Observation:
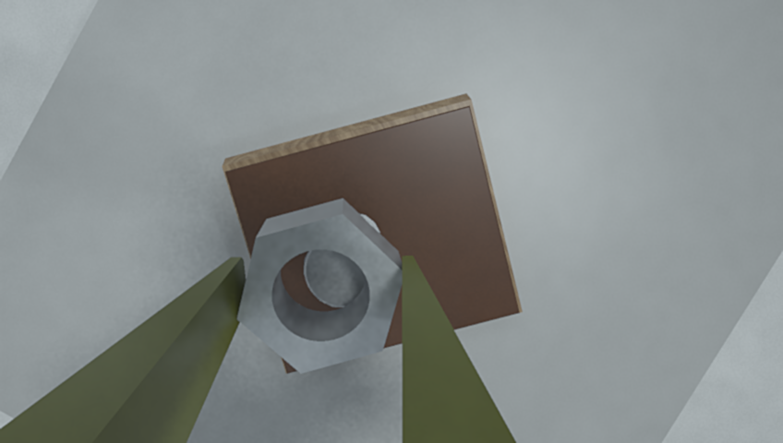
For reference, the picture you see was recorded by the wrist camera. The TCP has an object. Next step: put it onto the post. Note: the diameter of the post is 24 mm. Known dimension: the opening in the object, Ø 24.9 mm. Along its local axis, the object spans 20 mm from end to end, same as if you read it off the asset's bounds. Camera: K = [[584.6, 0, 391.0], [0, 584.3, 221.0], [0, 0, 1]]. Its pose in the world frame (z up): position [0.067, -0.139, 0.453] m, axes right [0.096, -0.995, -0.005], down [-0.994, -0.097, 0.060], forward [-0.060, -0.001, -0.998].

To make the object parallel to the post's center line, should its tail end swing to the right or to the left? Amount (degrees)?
3.4° left
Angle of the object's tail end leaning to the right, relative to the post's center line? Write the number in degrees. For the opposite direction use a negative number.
3.4
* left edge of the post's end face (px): (306, 270)
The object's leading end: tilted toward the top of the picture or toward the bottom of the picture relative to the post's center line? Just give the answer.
up
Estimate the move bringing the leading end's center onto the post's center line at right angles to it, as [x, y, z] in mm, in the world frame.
[-0.9, -5.0, -0.2]
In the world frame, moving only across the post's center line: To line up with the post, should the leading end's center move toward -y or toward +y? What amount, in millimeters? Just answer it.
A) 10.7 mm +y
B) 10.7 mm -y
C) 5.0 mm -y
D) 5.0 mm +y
C
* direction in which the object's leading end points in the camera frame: [-0.08, -0.23, 0.97]
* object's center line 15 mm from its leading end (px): (322, 289)
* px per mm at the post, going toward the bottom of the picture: 3.3
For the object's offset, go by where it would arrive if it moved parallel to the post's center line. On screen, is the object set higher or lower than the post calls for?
higher
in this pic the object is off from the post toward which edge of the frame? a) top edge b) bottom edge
a
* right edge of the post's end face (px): (378, 270)
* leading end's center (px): (324, 271)
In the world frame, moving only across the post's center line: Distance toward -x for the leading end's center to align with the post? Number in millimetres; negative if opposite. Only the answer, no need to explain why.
0.9
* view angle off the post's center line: 13.8°
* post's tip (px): (342, 270)
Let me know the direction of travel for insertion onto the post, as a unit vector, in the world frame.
[0.08, 0.03, -1.00]
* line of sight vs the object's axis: 18.4°
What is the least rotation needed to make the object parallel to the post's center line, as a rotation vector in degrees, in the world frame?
[-4, 5, 0]
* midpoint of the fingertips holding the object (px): (323, 278)
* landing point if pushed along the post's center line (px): (325, 266)
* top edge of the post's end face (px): (341, 235)
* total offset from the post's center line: 5.1 mm
